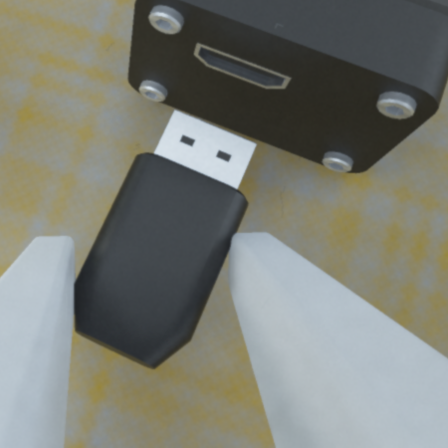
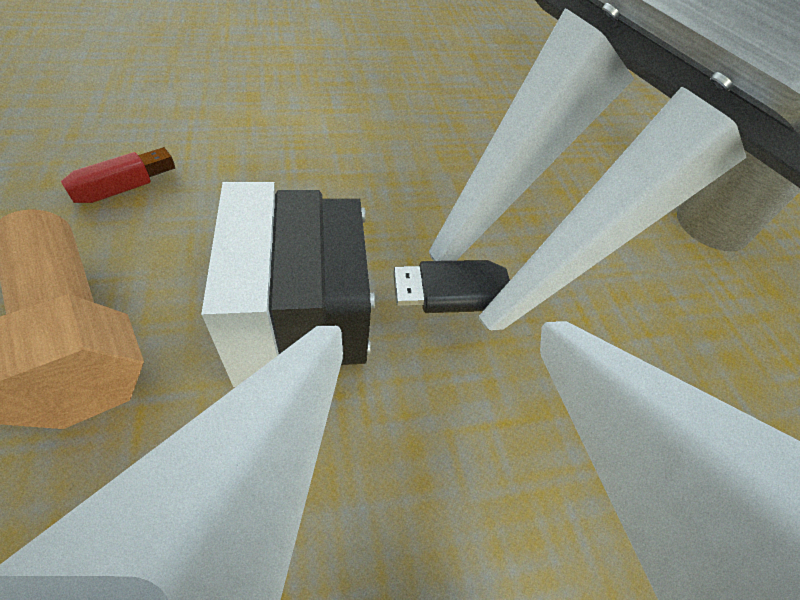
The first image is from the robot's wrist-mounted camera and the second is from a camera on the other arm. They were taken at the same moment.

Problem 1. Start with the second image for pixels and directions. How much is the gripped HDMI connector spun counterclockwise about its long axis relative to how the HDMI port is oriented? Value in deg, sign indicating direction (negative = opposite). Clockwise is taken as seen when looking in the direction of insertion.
1
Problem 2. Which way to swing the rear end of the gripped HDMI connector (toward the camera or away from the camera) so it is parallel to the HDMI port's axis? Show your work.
Tip at (395, 287)
30 mm back along its center line: (482, 285)
If it were straight, that would be at (481, 284)
The difference has a component of 1.5 px toward the camera
At about 0.97 px/mm, that's 1.5 / 0.97 = 1.5 mm
Its rear end leans asin(1.5 / 30) = 3° that way, so its tip points away from the camera
Answer: away
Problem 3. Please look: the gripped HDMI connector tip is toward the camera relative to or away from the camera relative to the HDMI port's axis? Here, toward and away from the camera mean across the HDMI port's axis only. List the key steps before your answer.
The second image: tip at (395, 287), HDMI port at (364, 282)
The first image: tip at (213, 131), HDMI port at (240, 68)
Let g be the gap along the axis, d the offset away from the second image's camera, and s the offset downward in the second image
s ≈ 2.1 mm
In the second image it looks 10.1 mm out along the axis: 1.0 g - 0.08 d = 10.1
In the first image it looks -0.2 mm across the axis (right is positive): 0.61 d - 0.8 s = -0.2
Solving: g = 10.3 mm, d = 2.4 mm
Answer: away
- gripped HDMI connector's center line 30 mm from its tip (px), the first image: (138, 297)
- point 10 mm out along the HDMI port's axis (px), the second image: (395, 281)
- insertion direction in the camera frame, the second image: [-0.99, 0.04, -0.15]
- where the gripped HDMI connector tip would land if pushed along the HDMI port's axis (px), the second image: (364, 288)
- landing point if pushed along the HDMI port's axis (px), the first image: (235, 77)
